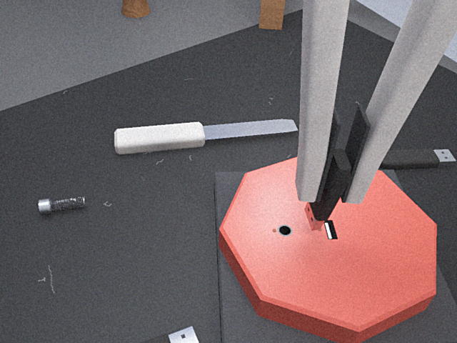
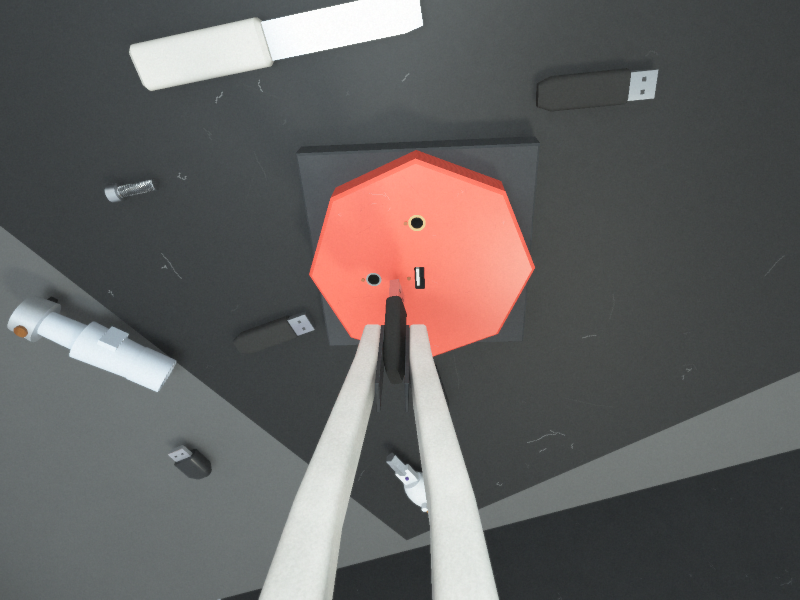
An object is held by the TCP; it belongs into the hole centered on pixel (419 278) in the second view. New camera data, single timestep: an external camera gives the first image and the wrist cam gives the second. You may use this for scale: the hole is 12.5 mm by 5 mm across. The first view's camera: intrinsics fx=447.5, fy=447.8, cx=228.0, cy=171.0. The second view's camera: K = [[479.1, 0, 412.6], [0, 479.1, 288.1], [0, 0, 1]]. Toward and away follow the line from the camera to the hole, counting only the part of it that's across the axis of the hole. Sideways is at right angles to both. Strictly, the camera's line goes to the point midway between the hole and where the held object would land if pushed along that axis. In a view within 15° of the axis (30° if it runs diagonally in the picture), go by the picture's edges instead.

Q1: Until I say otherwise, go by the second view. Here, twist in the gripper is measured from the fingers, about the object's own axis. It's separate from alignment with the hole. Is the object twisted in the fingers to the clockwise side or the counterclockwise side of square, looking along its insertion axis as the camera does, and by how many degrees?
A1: the counterclockwise side, 13 degrees

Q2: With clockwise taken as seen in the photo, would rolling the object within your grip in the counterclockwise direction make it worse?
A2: Yes

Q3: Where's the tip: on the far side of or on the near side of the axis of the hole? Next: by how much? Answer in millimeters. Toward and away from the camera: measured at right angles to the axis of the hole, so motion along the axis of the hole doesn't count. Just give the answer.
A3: far side, 1.5 mm

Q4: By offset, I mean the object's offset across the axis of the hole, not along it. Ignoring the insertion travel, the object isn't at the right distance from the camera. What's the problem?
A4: It's too far from the camera.

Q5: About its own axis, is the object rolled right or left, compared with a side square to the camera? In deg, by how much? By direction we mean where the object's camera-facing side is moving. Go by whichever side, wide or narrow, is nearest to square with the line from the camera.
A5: left, 16 degrees

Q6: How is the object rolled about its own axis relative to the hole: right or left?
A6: left

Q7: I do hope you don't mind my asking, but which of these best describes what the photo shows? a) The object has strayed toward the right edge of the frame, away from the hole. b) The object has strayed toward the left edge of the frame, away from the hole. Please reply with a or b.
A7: b

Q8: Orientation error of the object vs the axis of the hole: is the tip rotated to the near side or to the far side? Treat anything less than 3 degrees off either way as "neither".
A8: near side

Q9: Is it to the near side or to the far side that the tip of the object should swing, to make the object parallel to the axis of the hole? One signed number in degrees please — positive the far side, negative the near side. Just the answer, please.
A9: 13

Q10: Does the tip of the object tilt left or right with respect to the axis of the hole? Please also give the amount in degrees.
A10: left, 2 degrees
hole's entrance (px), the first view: x=330, y=229
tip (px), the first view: x=312, y=219
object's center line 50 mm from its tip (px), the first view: x=340, y=160
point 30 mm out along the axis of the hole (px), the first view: x=343, y=187
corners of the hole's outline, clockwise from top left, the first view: x=322, y=219, x=332, y=219, x=338, y=239, x=328, y=239
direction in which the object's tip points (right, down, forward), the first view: [-0.06, 0.54, 0.84]
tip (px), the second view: x=397, y=288
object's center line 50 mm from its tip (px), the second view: x=394, y=374
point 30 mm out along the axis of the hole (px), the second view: x=418, y=312
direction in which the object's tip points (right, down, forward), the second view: [0.00, -0.70, 0.71]
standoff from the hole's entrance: 8.6 mm
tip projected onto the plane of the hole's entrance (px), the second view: x=398, y=279
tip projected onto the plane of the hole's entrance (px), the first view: x=309, y=230

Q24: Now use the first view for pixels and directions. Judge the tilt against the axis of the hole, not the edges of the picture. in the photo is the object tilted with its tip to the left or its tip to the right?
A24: left

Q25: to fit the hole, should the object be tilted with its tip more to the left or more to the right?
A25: right
